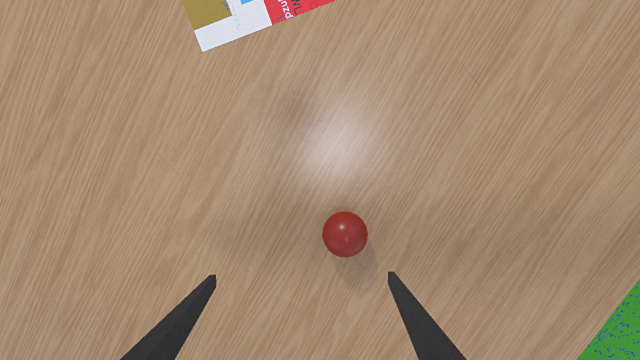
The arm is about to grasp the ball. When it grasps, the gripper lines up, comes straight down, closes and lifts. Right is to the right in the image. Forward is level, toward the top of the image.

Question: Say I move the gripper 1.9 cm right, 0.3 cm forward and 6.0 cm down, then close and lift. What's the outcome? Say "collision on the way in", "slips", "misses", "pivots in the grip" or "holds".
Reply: holds

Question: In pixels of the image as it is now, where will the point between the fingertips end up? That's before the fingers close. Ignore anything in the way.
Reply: [332, 235]
